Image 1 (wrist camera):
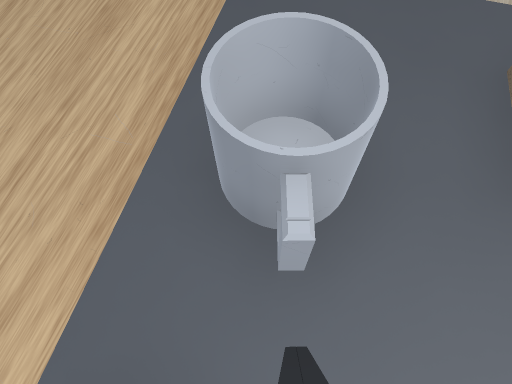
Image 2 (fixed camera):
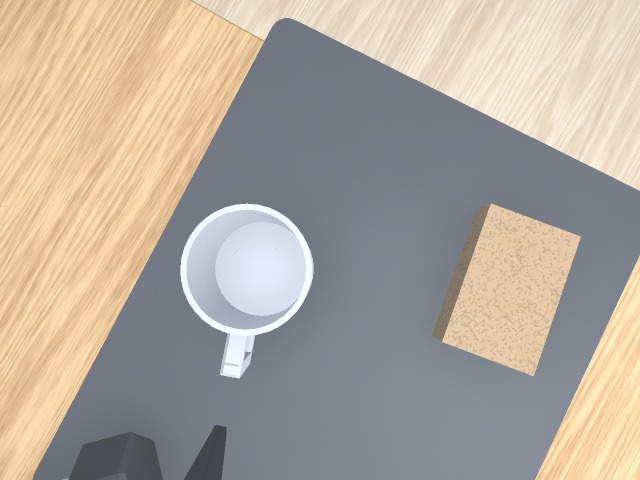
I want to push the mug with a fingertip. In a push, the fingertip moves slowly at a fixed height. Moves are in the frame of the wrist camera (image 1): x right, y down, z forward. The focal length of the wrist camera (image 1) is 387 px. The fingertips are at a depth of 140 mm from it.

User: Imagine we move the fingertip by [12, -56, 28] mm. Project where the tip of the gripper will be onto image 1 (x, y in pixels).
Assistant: [316, 200]

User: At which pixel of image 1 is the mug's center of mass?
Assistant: [287, 147]

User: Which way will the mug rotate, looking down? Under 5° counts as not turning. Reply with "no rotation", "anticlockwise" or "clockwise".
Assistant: anticlockwise
